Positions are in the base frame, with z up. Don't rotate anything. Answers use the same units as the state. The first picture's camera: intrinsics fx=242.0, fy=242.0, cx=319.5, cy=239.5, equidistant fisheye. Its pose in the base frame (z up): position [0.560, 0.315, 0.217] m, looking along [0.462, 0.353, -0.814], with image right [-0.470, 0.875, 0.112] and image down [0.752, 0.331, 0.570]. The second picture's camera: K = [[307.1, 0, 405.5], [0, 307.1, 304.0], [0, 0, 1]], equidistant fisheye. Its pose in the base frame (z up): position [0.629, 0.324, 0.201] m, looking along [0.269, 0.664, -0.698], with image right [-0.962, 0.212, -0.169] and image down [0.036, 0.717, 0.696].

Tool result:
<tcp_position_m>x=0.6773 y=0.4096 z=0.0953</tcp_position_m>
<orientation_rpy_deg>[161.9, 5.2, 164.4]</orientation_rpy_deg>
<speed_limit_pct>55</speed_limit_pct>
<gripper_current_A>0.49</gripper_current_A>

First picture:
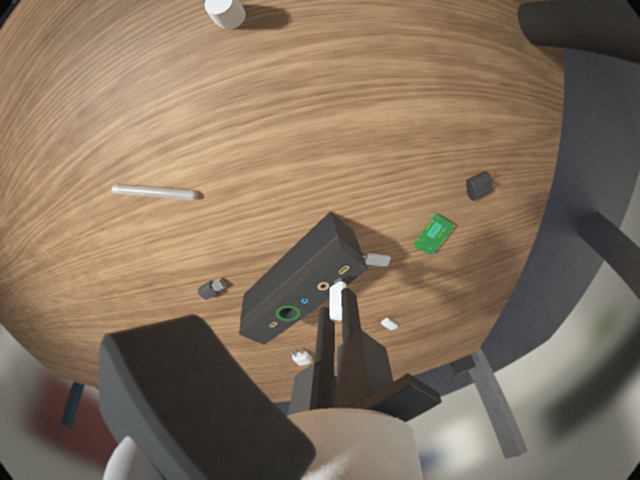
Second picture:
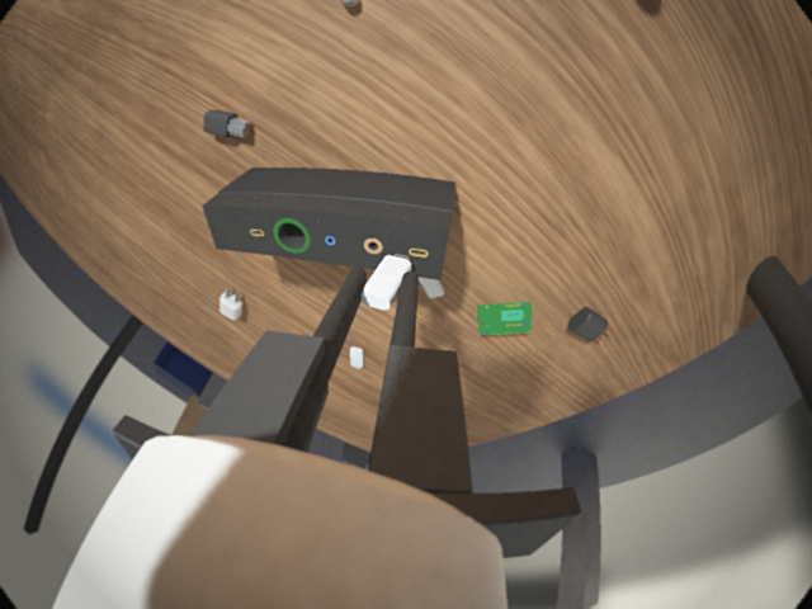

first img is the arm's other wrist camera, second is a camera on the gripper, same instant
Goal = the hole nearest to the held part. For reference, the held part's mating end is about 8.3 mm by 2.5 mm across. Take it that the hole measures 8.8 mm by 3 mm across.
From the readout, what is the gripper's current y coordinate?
0.4096
